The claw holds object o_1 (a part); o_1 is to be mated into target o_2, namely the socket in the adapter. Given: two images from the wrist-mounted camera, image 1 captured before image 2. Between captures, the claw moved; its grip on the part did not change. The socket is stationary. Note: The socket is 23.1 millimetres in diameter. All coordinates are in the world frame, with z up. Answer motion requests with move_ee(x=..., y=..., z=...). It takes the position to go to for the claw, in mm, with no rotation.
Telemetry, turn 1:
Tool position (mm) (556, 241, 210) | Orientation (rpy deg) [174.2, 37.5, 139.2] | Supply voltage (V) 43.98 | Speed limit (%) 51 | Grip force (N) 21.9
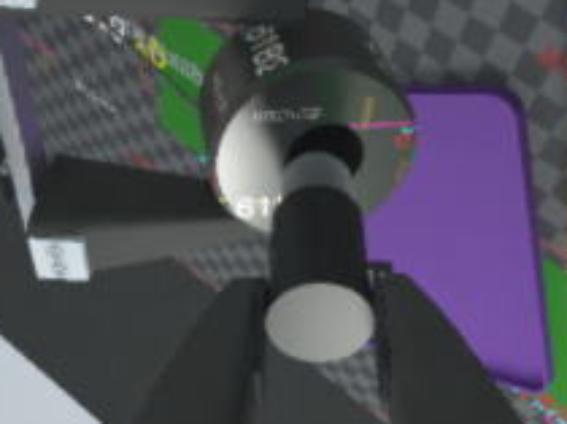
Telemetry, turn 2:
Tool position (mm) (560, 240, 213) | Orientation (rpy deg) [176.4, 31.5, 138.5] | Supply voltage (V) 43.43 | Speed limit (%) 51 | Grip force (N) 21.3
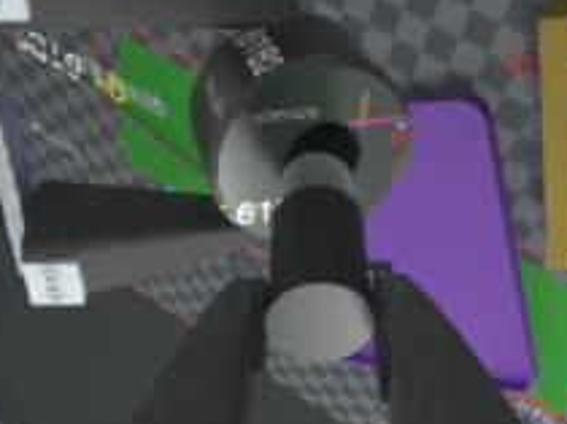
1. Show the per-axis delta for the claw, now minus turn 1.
(4, -1, 3)
